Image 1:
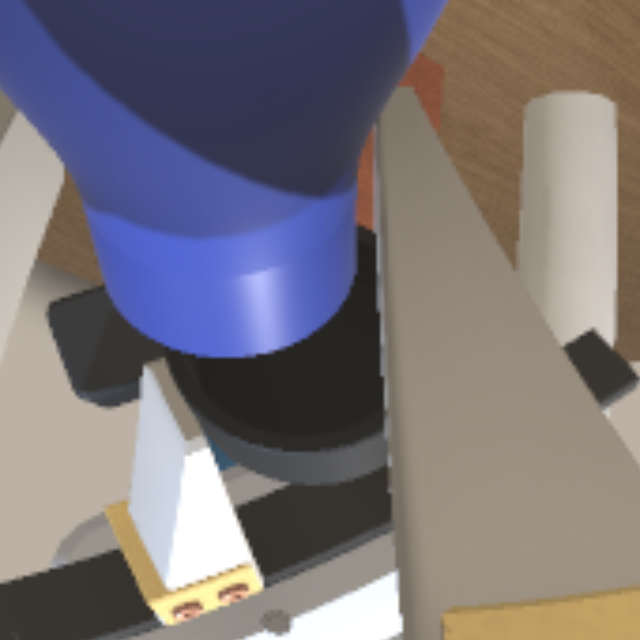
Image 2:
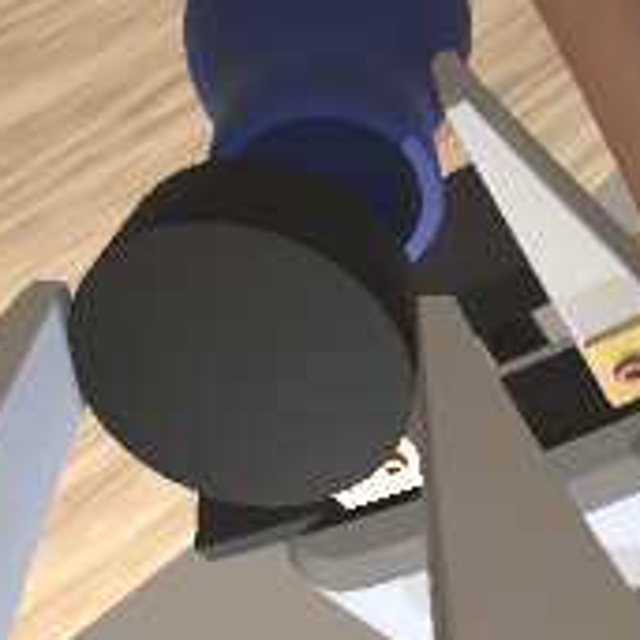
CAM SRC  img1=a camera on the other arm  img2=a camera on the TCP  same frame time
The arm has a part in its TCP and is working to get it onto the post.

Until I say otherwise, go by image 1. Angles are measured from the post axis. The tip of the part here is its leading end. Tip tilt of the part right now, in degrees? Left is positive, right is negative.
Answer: +4.3°
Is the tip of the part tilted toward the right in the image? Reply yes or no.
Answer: no
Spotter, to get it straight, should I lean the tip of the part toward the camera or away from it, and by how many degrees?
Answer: Away from the camera, 10.8°
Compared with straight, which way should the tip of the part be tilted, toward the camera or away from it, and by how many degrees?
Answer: Away from the camera, 10.8°
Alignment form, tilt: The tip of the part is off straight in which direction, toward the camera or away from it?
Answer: The tip is off straight by 10.8° toward the camera.
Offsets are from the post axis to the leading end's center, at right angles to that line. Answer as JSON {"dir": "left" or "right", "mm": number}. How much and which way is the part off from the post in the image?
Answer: {"dir": "right", "mm": 6.7}
